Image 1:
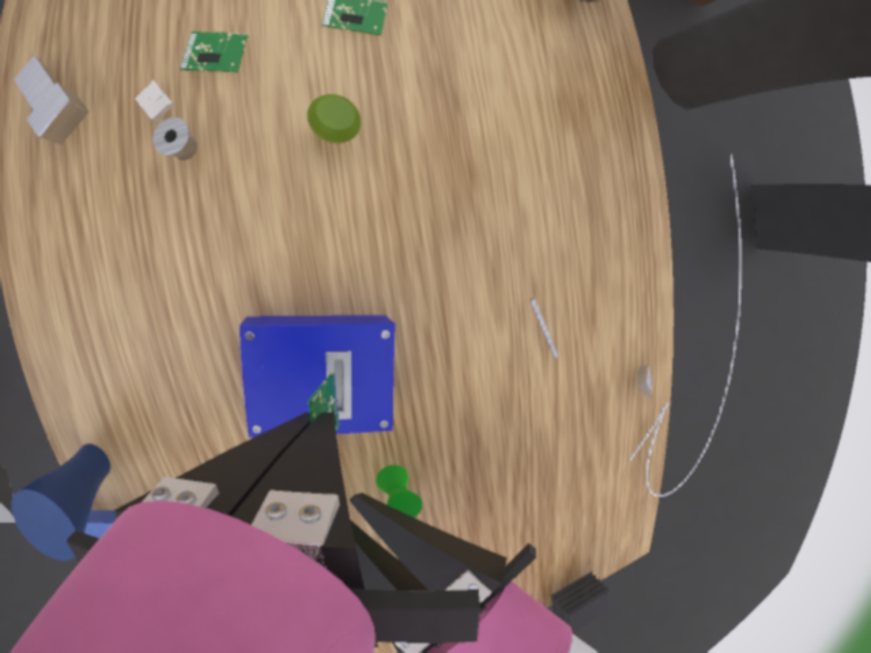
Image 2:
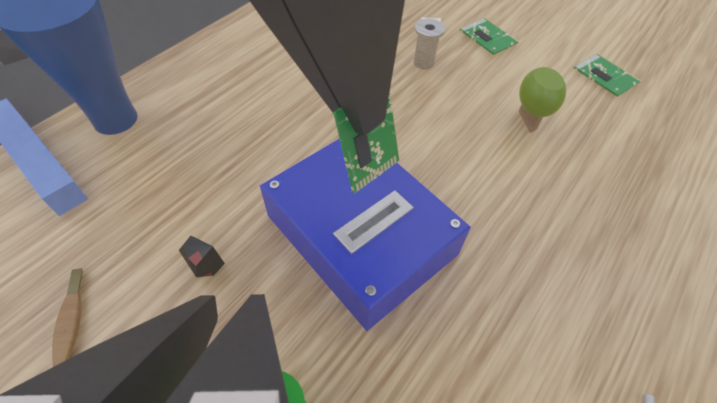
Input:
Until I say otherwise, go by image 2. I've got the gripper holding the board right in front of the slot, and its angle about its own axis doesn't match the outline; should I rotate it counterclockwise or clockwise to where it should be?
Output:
Rotate it 4° clockwise.
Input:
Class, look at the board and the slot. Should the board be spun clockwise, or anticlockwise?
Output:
clockwise
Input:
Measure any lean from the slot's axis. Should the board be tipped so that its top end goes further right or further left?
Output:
right
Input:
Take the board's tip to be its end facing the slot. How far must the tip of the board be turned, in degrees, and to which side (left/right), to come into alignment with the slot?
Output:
12 degrees, left
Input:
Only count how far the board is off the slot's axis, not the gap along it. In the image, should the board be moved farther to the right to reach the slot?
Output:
Yes
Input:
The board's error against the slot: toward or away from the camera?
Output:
Away
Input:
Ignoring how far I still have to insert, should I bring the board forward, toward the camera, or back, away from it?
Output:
I should bring it forward.
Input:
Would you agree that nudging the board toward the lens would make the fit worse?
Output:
No
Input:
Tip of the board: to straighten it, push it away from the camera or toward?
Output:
Away
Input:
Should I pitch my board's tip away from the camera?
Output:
Yes.
